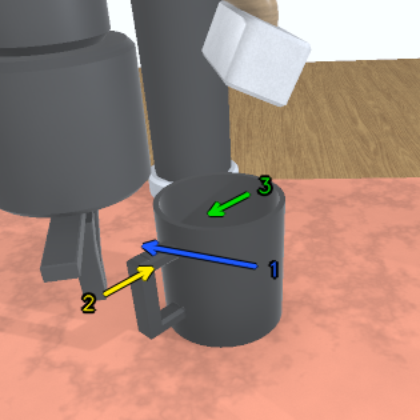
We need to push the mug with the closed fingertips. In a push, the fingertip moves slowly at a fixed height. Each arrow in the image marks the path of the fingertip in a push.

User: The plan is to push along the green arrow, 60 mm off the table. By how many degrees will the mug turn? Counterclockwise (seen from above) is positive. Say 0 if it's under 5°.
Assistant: 16
